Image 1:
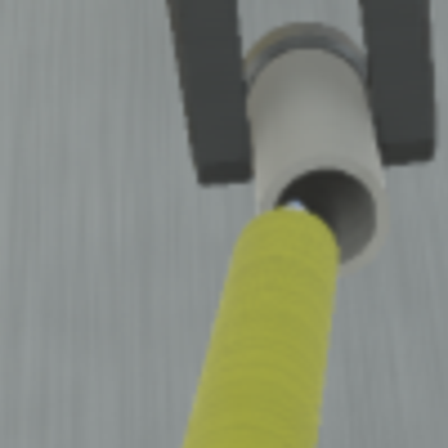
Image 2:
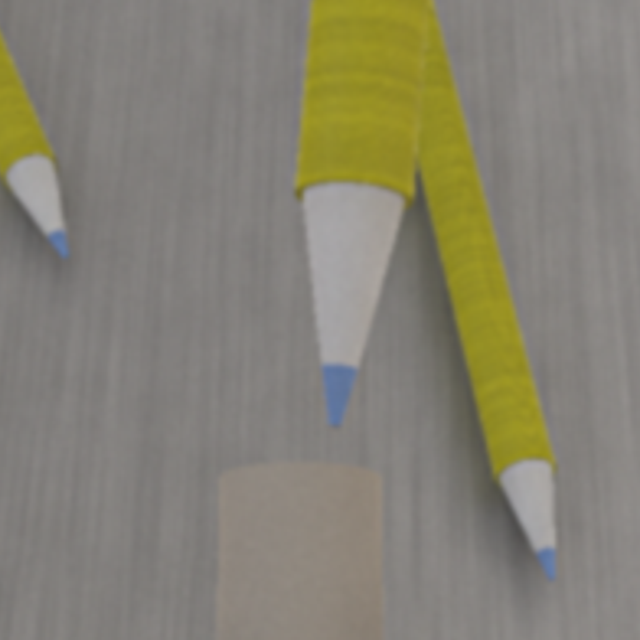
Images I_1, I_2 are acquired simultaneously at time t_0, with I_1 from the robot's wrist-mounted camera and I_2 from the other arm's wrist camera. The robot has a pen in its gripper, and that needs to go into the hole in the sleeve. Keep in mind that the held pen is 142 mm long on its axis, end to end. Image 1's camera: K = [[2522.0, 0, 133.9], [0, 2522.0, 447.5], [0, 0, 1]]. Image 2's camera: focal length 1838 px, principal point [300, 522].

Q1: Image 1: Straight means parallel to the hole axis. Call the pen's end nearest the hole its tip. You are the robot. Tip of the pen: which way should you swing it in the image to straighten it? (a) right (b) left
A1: b
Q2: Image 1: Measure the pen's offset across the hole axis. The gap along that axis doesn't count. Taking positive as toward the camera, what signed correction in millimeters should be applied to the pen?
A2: -3.2 mm
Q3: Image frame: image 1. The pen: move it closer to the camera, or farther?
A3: Farther
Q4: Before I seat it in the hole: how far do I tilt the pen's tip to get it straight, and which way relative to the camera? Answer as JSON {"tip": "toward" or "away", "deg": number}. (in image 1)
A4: {"tip": "toward", "deg": 5}
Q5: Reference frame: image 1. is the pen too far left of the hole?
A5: yes
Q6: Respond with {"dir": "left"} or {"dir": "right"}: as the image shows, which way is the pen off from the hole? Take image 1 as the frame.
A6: {"dir": "left"}
